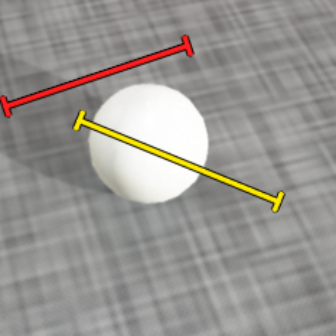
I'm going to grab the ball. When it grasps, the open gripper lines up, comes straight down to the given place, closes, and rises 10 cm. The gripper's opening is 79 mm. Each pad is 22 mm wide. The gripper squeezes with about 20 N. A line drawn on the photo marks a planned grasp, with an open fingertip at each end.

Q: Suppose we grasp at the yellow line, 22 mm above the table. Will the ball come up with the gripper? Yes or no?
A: Yes
